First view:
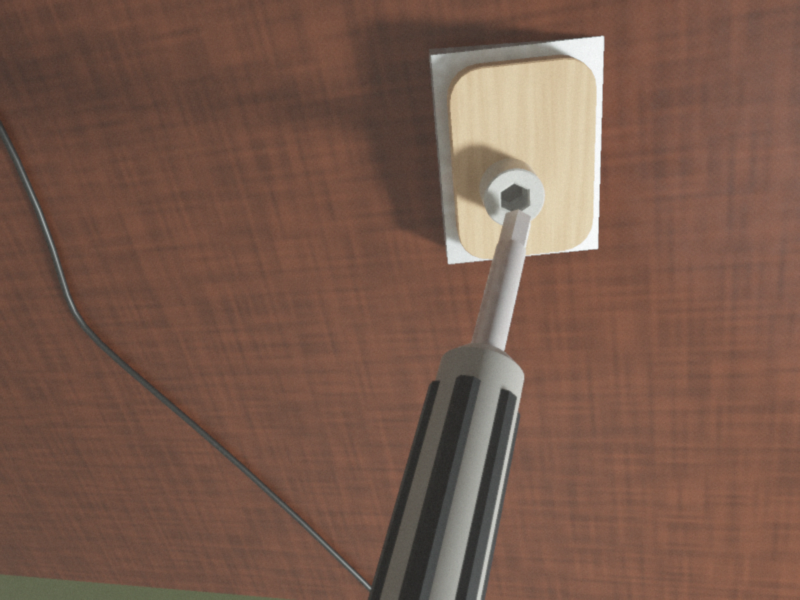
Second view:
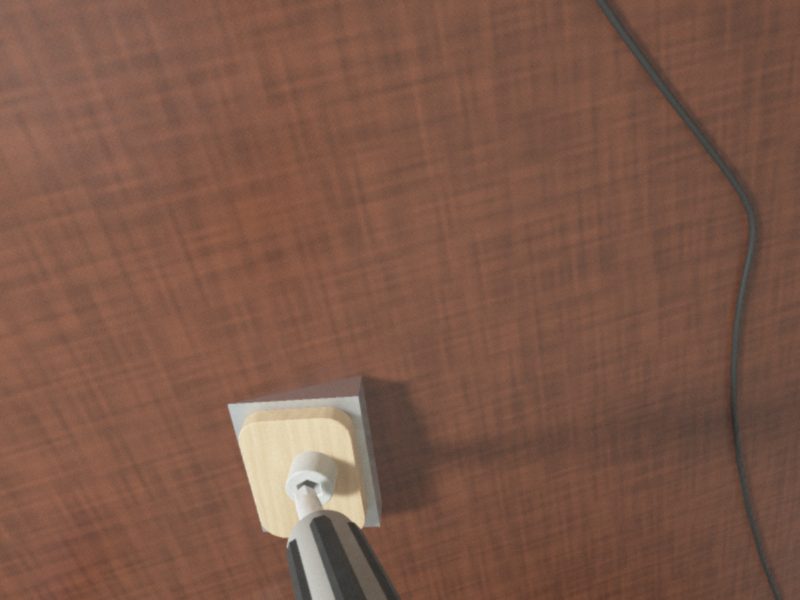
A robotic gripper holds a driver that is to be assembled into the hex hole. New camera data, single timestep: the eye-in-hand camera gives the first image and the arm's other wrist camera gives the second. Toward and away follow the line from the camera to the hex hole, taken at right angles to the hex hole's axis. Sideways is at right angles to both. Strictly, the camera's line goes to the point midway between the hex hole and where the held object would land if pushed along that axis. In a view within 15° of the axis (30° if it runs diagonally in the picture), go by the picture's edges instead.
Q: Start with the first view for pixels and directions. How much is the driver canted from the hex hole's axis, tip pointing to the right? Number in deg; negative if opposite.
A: 28
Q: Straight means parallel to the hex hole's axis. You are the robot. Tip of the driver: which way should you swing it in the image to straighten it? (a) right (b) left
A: b
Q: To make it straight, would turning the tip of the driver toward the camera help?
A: No
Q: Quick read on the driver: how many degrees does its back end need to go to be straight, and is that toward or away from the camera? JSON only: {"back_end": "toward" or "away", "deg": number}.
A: {"back_end": "toward", "deg": 17}
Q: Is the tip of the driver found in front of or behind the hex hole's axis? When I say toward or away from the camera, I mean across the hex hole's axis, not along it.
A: behind
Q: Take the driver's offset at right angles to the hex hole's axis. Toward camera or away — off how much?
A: 3 mm away from the camera.
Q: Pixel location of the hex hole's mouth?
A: (514, 198)
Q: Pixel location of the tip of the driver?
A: (518, 218)
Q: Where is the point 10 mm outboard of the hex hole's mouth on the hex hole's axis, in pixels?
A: (521, 212)
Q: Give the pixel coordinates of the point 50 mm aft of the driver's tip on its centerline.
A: (474, 399)
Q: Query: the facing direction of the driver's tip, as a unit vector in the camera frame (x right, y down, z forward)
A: [0.26, -0.80, 0.55]
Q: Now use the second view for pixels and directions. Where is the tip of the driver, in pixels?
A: (305, 496)
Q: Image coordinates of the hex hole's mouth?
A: (309, 490)
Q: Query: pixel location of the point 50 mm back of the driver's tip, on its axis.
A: (327, 556)
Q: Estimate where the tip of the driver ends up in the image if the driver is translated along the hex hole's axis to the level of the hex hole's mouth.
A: (308, 482)
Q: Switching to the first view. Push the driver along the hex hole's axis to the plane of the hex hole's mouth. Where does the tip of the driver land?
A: (514, 210)
